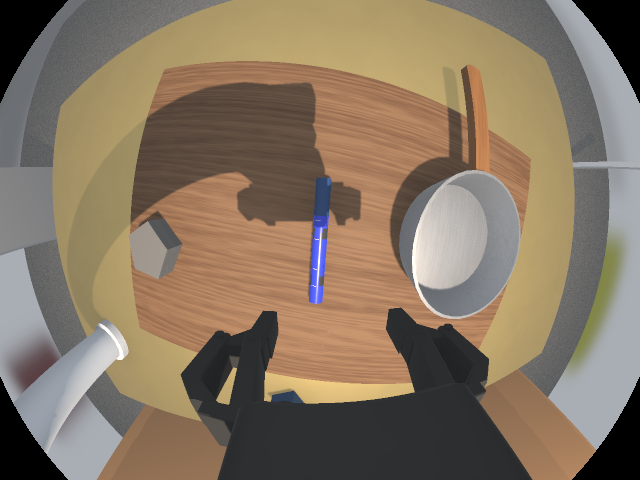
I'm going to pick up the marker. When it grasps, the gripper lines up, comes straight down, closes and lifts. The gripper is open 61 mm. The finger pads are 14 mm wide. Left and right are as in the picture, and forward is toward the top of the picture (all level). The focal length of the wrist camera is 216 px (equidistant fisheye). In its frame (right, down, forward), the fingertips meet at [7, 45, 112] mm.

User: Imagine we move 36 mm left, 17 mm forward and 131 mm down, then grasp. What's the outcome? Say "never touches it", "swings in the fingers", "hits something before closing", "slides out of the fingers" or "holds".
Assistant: hits something before closing

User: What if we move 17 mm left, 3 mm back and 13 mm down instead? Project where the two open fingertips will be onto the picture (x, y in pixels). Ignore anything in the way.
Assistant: [254, 314] and [353, 314]

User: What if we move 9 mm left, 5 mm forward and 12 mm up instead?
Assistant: [255, 324] and [377, 323]
